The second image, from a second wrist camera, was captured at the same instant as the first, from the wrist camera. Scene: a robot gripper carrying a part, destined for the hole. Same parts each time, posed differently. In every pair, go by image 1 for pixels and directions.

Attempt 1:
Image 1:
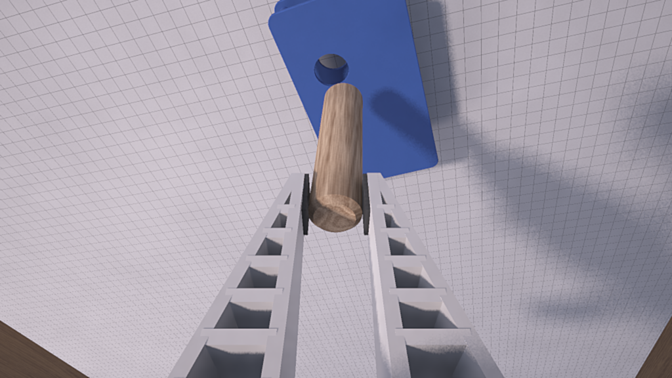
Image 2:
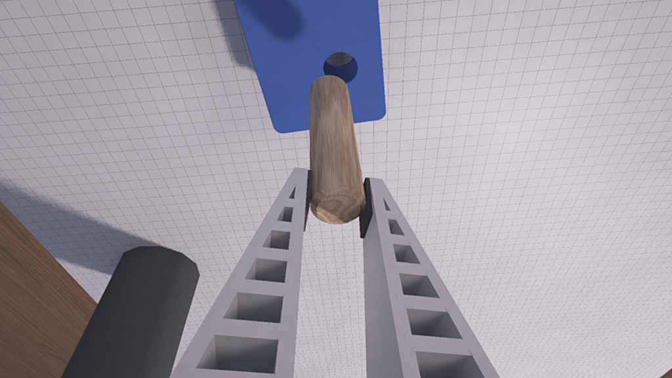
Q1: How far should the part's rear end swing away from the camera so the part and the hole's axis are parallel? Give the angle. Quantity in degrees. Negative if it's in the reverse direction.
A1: -1

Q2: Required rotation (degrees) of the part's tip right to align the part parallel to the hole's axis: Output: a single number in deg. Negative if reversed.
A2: -1
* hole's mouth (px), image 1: (331, 70)

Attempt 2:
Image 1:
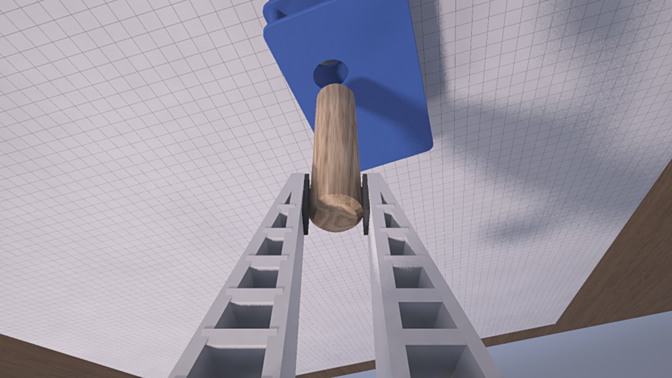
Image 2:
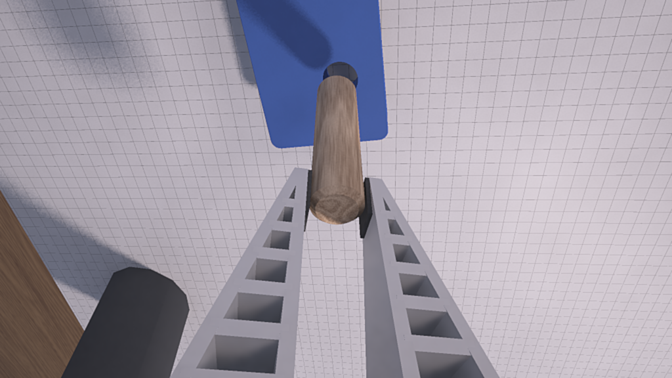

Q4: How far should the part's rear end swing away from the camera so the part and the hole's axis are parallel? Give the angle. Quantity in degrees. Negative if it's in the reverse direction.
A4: 11

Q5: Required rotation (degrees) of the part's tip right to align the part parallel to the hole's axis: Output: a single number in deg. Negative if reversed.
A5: -6
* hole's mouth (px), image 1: (331, 75)

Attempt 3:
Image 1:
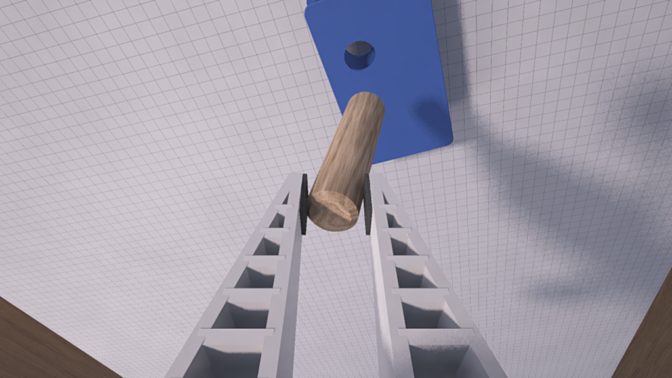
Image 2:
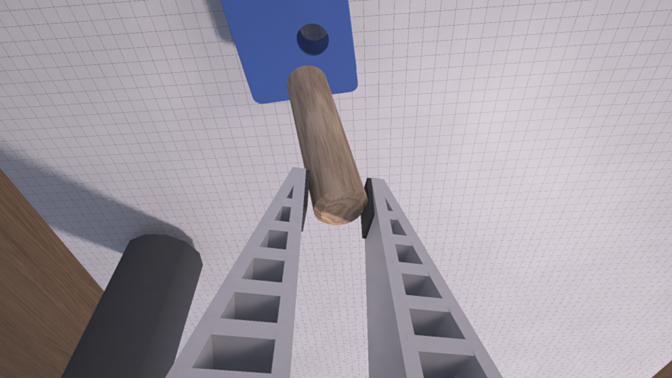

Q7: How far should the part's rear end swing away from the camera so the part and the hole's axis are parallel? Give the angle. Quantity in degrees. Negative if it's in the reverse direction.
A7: 5

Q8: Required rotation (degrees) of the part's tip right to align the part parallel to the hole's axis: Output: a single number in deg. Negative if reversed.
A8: -12
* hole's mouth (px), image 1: (359, 56)
